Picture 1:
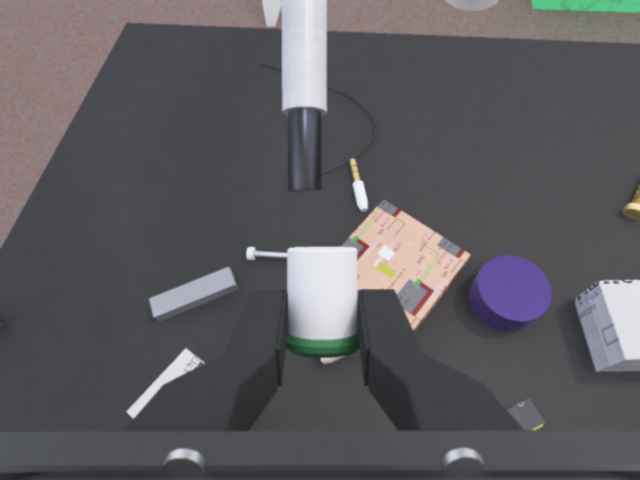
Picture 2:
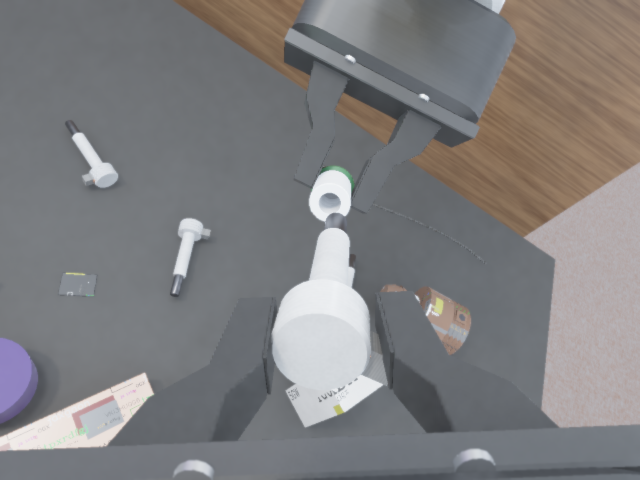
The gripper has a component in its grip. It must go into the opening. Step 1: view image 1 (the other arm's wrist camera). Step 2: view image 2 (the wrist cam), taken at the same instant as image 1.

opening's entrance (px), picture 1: (322, 248)
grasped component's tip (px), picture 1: (305, 191)
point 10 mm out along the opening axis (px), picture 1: (322, 206)
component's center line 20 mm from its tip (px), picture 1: (304, 108)
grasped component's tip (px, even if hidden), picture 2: (336, 222)
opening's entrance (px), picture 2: (329, 203)
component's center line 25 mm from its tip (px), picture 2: (332, 250)
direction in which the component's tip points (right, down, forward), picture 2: [0.08, -0.40, 0.91]
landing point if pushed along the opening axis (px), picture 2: (337, 209)
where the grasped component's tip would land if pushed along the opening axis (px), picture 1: (305, 248)
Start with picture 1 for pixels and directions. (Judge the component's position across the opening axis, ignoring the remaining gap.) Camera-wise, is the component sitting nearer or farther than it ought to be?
farther
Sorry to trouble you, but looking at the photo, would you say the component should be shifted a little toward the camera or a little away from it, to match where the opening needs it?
toward
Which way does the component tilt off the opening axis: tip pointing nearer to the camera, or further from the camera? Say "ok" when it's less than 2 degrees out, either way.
ok
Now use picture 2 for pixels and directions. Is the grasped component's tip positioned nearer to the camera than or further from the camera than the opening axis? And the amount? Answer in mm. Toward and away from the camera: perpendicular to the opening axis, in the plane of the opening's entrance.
2 mm further
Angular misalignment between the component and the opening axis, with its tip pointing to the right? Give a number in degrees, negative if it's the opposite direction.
0
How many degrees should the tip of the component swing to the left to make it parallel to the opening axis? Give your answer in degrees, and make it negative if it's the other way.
0
